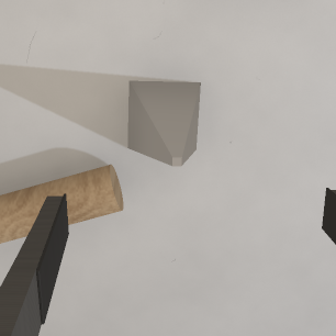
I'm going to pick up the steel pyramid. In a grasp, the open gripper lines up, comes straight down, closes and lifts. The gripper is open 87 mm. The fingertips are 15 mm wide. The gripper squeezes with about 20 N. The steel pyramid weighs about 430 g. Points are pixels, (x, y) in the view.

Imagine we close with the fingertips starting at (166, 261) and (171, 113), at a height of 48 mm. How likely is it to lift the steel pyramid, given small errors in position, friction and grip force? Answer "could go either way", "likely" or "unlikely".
could go either way
